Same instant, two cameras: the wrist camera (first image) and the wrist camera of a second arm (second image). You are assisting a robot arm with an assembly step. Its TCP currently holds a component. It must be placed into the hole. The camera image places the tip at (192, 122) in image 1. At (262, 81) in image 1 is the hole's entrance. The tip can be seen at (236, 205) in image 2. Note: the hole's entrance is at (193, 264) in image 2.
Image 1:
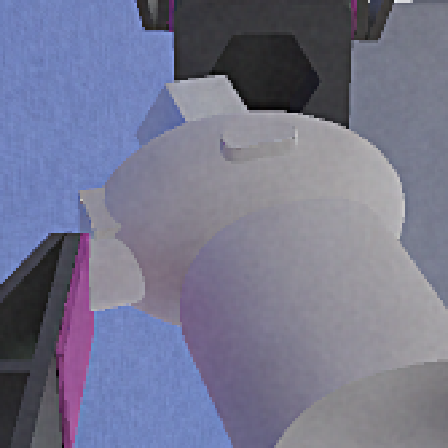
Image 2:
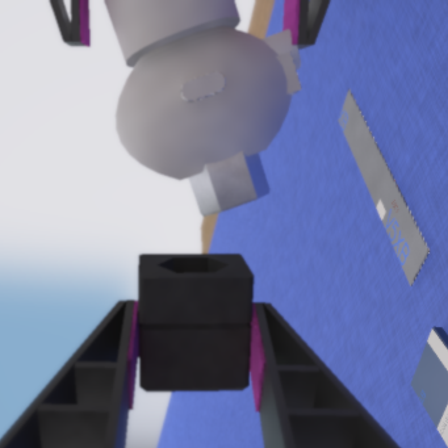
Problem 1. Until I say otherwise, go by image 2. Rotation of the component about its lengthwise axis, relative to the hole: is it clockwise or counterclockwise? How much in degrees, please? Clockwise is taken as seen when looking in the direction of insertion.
clockwise, 1°
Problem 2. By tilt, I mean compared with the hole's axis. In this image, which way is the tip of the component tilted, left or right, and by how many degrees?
Right, 20 degrees
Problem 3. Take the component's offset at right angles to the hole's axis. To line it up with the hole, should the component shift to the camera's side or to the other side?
the camera's side
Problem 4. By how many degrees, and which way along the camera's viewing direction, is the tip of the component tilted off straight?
6° toward the camera
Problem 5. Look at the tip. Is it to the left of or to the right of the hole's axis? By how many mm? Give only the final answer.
right, 8.3 mm
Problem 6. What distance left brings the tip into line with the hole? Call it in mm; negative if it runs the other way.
+8.3
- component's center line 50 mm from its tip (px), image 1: (360, 413)
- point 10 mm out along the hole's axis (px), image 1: (263, 115)
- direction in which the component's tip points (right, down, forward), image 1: [-0.33, -0.58, 0.75]
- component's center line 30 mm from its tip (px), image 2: (185, 52)
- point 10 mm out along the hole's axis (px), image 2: (193, 215)
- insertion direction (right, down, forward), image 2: [-0.01, 0.95, 0.32]
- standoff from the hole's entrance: 12.1 mm
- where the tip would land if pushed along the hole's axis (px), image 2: (234, 264)
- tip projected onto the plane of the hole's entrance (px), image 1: (196, 80)
